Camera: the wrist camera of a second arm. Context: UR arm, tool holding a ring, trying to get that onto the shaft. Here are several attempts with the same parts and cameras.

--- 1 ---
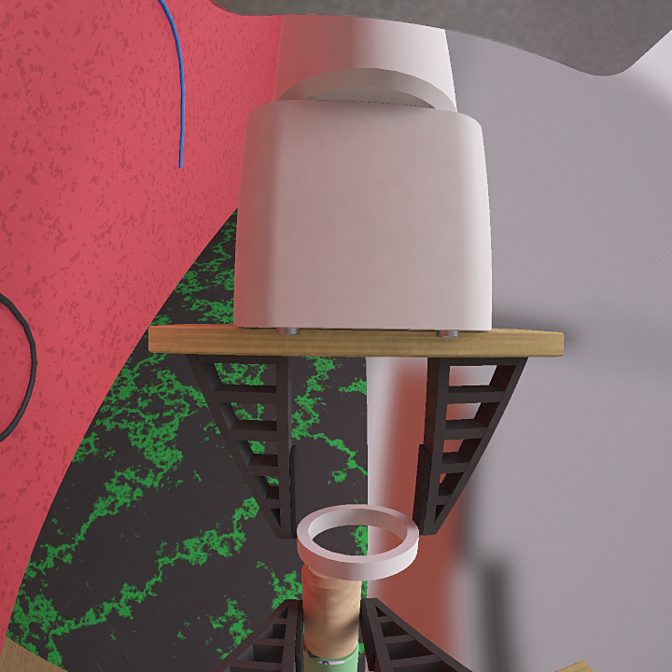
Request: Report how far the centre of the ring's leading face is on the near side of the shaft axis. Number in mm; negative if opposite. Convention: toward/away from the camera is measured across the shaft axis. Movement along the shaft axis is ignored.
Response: -2.7
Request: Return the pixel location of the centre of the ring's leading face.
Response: (357, 547)
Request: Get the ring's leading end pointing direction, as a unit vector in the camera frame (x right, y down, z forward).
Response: [-0.01, 1.00, -0.01]

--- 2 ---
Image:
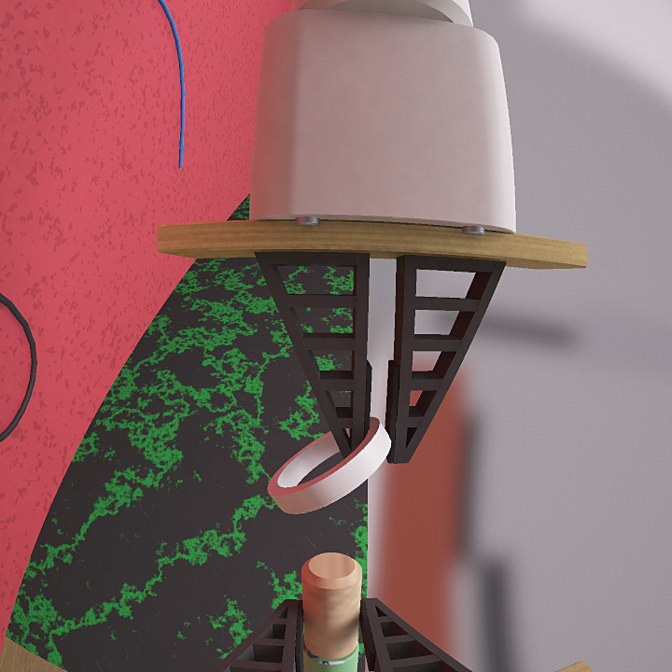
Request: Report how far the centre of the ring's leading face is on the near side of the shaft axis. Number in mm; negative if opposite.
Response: -1.9
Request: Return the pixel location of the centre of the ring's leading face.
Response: (334, 472)
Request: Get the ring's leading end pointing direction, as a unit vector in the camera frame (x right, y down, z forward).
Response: [0.53, 0.85, 0.03]

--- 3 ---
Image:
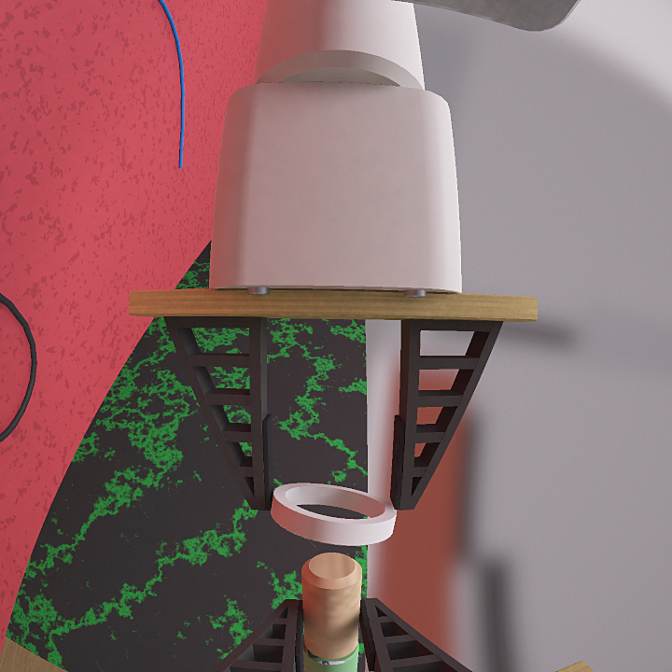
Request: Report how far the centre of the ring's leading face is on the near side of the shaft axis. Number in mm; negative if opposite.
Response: -2.8
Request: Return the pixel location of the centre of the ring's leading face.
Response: (331, 520)
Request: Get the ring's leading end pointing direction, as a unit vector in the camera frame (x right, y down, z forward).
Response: [-0.16, 0.97, -0.15]

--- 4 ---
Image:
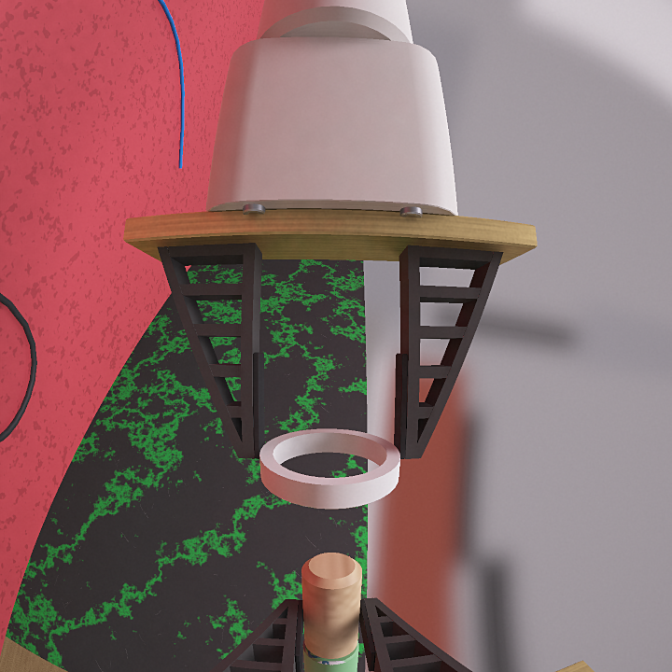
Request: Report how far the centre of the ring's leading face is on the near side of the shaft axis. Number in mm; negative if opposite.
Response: +2.2
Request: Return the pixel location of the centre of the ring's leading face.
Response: (329, 473)
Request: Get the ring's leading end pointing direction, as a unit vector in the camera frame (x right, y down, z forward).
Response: [-0.02, 1.00, 0.09]

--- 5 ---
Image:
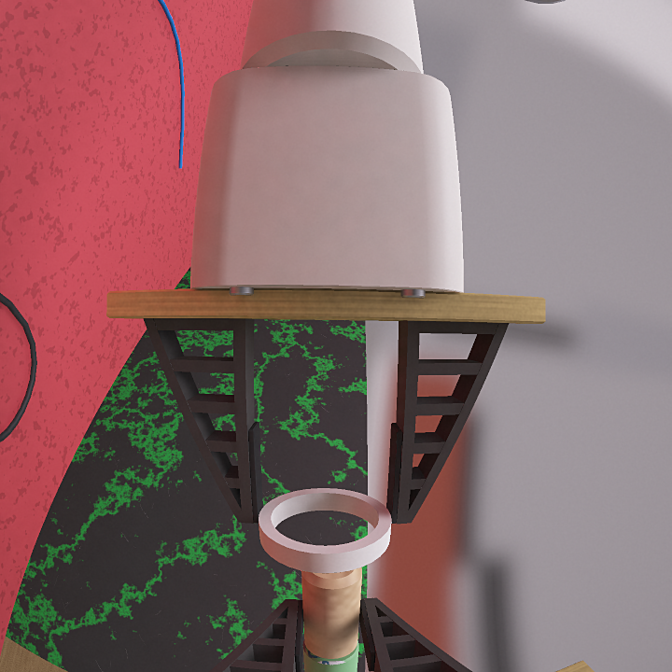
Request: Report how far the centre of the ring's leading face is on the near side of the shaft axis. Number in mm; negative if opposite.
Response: +2.7
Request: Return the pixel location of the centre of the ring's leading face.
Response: (324, 534)
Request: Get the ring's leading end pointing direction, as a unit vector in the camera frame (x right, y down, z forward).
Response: [-0.01, 1.00, 0.03]

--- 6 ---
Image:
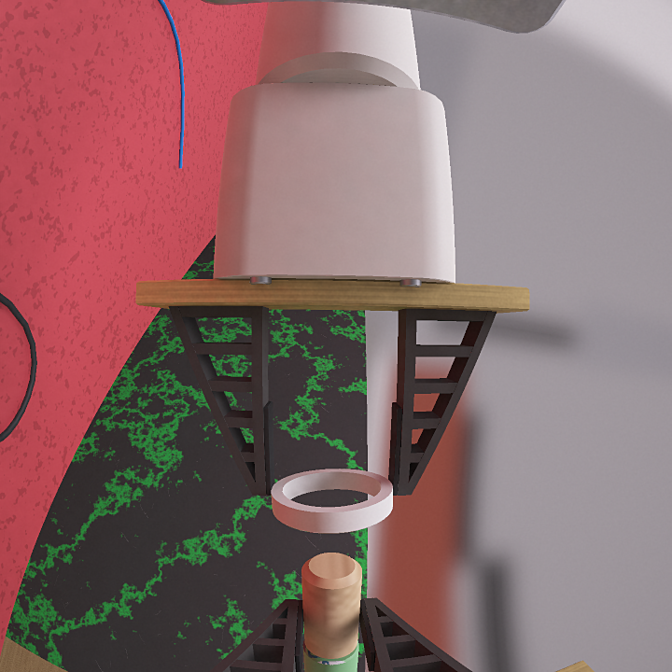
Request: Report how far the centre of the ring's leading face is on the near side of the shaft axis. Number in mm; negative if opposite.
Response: -6.7
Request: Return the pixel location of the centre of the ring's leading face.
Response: (332, 506)
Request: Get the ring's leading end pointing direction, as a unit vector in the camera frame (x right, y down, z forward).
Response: [0.03, 1.00, -0.05]

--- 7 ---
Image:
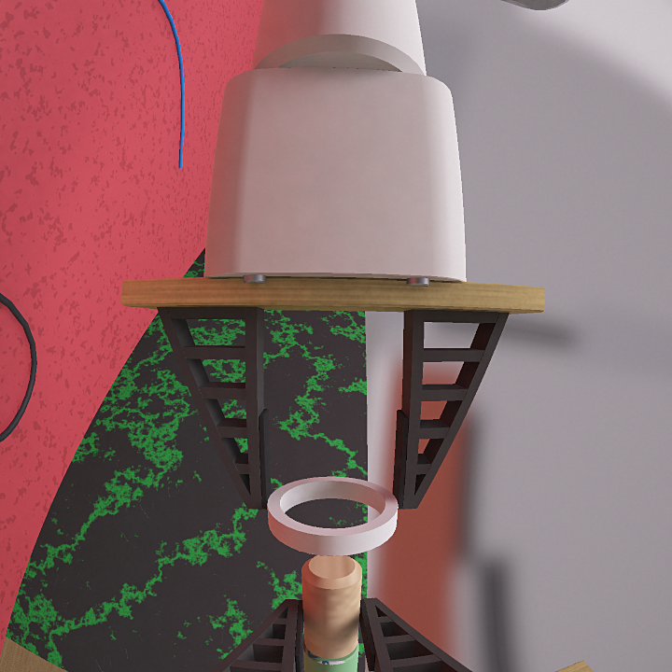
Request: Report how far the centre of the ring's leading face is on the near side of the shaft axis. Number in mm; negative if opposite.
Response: 0.0
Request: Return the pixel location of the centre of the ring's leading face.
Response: (332, 520)
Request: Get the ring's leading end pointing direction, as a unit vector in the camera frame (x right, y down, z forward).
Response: [-0.01, 1.00, 0.02]

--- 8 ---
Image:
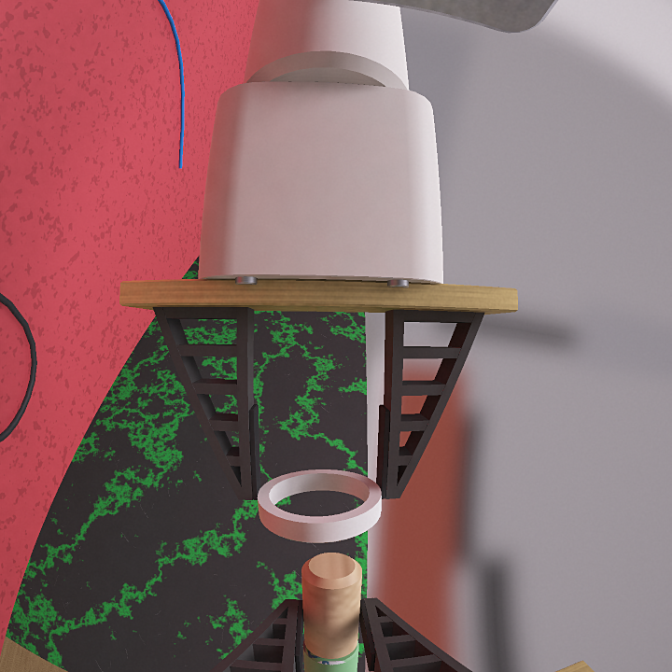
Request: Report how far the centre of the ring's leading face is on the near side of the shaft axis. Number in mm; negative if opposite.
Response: -5.1
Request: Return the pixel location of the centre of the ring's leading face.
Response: (320, 510)
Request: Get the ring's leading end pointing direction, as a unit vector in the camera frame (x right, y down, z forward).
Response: [0.02, 1.00, 0.02]
